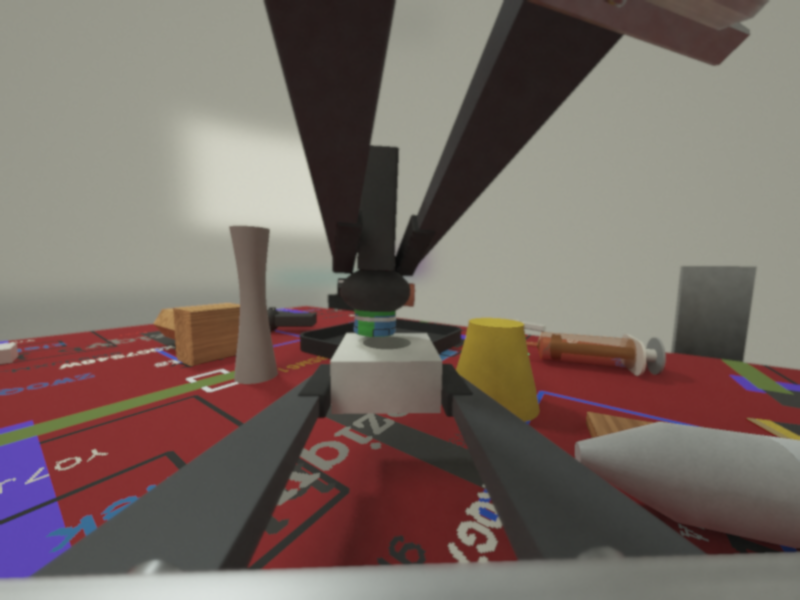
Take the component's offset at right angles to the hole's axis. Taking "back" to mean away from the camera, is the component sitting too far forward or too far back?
too far back

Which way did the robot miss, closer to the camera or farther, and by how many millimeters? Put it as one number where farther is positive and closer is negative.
+4.5 mm

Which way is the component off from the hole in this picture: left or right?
left

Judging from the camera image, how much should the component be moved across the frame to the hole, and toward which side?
5.0 mm toward the right

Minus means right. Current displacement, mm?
5.0 mm

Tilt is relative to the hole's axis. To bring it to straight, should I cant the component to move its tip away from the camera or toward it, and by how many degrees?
Tip away from the camera, 3°

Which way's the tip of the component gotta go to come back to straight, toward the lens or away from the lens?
Away

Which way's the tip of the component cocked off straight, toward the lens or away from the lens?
Toward

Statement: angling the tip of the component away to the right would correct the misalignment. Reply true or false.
true

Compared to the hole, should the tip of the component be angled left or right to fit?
Right.

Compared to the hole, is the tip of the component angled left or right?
Left.
